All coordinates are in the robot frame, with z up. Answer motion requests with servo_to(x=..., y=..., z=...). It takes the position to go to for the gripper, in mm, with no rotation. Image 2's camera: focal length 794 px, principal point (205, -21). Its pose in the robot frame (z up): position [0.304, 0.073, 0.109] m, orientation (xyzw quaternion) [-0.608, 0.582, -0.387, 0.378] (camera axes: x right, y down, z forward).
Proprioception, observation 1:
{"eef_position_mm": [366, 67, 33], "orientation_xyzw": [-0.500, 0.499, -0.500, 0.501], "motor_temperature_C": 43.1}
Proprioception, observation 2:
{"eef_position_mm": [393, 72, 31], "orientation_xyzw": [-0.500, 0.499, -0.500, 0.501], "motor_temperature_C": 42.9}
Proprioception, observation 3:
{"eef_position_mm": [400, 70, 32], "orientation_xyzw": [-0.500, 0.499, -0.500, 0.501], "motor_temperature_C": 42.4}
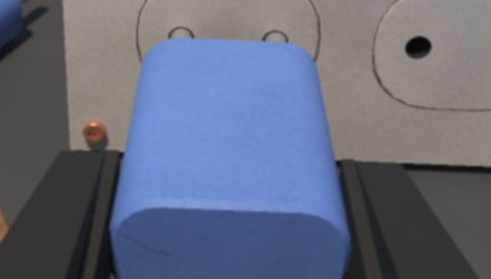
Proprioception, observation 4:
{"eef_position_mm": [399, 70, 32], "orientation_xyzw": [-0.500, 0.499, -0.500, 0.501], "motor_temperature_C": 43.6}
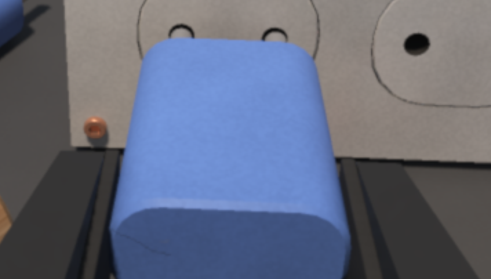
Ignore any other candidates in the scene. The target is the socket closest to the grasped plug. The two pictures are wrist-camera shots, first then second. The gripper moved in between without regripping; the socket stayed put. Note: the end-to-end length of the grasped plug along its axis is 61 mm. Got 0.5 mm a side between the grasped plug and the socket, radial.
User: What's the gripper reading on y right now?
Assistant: 70

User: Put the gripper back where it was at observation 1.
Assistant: servo_to(x=366, y=67, z=33)
